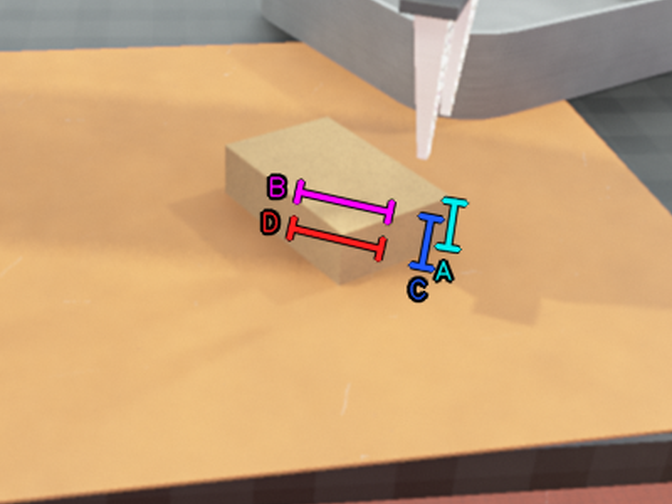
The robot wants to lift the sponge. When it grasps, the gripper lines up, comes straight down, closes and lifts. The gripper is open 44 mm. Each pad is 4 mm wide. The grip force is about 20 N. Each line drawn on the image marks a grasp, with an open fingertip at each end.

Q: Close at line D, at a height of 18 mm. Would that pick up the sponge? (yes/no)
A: no
